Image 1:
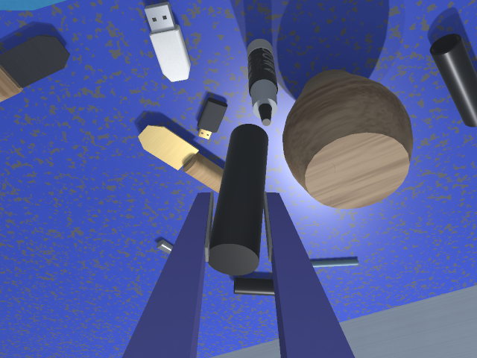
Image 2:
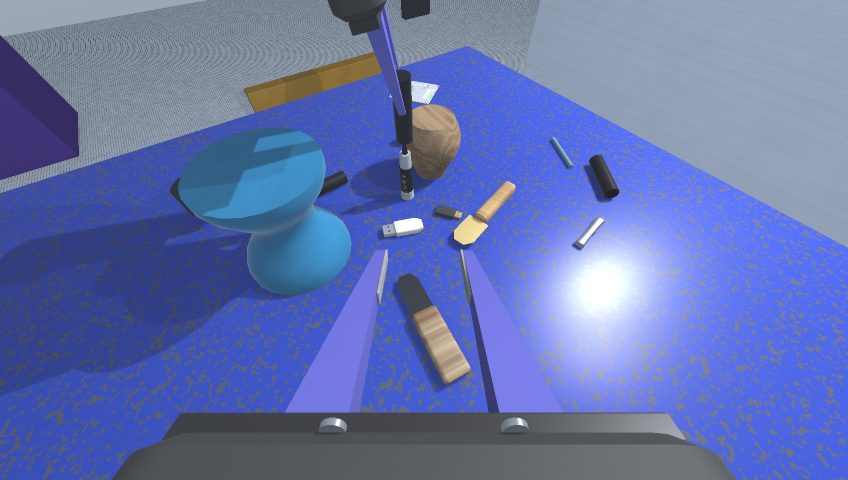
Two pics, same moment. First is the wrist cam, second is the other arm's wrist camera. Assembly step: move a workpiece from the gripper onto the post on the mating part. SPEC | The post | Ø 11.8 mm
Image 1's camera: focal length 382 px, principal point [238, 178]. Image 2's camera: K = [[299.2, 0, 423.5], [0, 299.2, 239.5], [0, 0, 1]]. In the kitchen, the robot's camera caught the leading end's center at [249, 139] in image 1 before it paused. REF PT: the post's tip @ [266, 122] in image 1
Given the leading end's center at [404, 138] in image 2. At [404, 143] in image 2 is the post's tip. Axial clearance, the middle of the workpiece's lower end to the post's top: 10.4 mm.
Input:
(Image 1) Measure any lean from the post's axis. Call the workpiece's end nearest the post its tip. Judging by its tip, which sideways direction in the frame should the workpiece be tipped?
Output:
Left
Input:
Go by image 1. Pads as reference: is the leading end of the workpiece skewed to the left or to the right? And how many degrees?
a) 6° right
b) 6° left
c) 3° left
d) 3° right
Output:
a
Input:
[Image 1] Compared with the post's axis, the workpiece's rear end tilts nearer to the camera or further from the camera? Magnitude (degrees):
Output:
1° nearer
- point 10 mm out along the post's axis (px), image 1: [267, 137]
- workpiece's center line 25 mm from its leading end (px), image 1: [243, 182]
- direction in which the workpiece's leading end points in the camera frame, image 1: [0.10, -0.67, 0.73]
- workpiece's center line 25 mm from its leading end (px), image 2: [403, 114]
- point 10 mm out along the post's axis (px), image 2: [403, 134]
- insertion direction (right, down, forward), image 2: [0.00, 0.59, 0.80]
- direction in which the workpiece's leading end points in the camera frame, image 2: [0.00, 0.51, 0.86]
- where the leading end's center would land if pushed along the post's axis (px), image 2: [405, 148]
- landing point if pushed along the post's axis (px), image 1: [248, 124]
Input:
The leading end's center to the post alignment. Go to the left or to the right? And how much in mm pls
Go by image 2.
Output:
0.6 mm left
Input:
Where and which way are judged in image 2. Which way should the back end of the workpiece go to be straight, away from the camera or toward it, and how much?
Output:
Away from the camera, 6 degrees.
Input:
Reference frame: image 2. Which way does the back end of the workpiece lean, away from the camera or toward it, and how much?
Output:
Toward the camera, 6 degrees.
